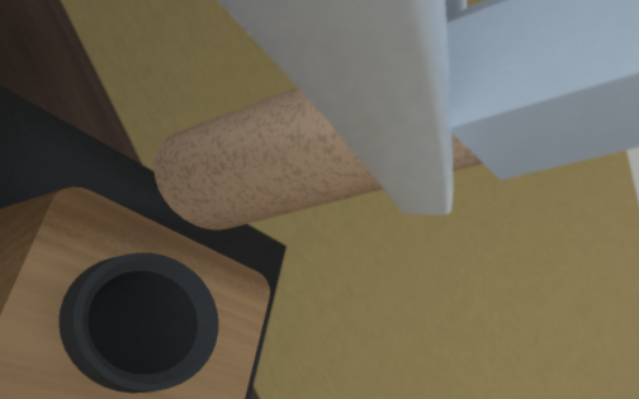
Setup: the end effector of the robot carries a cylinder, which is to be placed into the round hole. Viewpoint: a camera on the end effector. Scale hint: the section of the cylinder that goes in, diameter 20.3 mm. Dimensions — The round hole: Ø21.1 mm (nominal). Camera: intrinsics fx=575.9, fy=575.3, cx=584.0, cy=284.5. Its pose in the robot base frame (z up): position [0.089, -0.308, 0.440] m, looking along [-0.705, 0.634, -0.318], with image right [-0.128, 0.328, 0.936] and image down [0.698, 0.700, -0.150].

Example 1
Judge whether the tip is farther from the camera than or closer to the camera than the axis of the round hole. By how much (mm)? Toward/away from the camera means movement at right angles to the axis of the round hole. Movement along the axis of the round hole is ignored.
farther, 12 mm
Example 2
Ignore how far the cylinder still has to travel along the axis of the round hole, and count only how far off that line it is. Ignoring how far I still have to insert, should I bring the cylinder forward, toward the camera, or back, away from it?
I should bring it forward.
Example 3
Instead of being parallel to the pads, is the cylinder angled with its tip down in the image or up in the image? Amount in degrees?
up, 3 deg
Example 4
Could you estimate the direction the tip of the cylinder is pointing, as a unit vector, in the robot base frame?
[-0.07, 0.05, -1.00]
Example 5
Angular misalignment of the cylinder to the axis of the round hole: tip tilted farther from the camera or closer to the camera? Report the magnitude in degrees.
farther, 5 deg
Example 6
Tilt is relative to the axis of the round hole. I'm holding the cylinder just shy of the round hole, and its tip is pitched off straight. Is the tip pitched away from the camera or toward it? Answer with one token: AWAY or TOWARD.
AWAY
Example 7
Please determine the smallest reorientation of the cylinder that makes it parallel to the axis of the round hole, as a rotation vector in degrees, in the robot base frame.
[-3, -4, 0]
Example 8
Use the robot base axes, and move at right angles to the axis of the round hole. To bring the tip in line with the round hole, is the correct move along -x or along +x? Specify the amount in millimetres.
+x, 22 mm
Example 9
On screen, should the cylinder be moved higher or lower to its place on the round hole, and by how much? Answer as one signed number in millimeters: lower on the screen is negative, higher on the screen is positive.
-24 mm
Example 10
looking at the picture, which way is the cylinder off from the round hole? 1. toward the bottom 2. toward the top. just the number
2
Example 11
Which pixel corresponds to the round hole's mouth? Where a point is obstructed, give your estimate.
(154, 320)
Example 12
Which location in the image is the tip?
(202, 182)
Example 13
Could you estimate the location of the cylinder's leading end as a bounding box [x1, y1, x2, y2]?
[159, 142, 240, 221]
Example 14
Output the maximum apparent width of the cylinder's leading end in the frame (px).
90 px
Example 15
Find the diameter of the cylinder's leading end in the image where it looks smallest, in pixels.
70 px
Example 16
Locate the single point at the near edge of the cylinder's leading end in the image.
(162, 187)
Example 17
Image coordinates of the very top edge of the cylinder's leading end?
(187, 142)
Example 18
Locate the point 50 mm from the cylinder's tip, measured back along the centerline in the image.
(392, 122)
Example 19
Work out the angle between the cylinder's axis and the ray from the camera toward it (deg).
36 deg
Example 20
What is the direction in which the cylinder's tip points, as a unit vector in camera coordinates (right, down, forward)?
[-0.91, 0.13, 0.40]
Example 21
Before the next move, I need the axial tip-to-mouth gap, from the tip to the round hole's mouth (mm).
12 mm
